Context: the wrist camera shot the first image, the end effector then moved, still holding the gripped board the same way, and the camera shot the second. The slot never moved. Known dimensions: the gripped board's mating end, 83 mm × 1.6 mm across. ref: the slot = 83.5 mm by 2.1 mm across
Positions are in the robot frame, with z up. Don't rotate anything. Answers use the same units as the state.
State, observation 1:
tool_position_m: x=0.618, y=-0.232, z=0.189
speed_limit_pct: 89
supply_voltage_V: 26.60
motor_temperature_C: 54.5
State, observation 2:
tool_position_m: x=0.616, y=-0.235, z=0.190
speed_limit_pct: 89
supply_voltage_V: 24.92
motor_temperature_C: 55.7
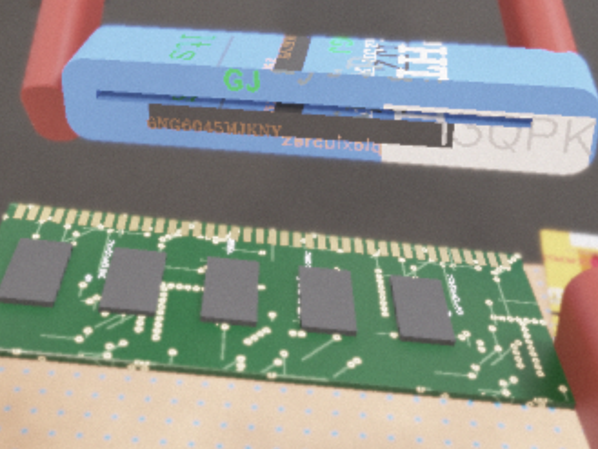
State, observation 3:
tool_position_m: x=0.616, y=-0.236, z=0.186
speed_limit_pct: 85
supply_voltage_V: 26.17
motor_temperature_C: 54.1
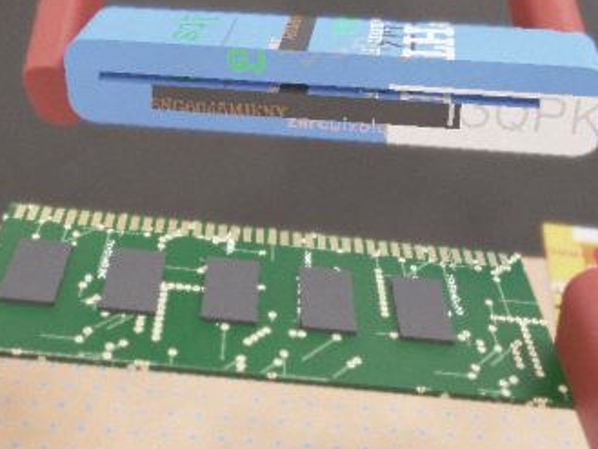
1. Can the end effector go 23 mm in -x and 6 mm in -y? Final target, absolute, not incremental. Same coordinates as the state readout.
x=0.593, y=-0.242, z=0.186
